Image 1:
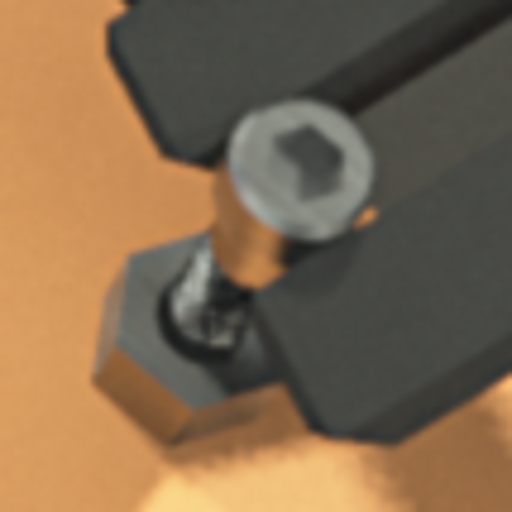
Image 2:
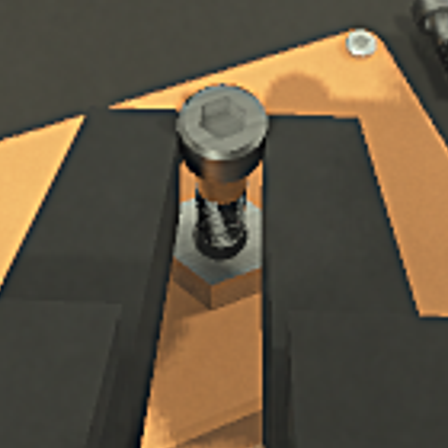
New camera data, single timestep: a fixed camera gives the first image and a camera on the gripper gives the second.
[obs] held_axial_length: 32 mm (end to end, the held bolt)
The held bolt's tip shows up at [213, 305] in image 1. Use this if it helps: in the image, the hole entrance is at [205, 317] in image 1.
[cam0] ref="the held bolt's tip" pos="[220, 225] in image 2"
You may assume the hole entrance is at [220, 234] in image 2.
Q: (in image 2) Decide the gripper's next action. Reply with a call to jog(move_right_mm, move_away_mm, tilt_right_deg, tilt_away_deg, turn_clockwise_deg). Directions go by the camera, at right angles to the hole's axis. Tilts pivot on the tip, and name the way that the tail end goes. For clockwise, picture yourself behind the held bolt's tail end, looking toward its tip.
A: jog(0.0, 0.0, 0, 0, 0)
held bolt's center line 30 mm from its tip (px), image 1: [301, 171]
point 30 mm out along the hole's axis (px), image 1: [292, 186]
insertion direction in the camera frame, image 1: [-0.23, 0.45, 0.86]
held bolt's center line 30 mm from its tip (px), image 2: [222, 124]
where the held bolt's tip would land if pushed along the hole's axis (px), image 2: [220, 234]
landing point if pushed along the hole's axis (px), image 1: [205, 317]
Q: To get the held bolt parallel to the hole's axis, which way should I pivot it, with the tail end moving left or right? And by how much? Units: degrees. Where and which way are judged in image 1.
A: 0.0°
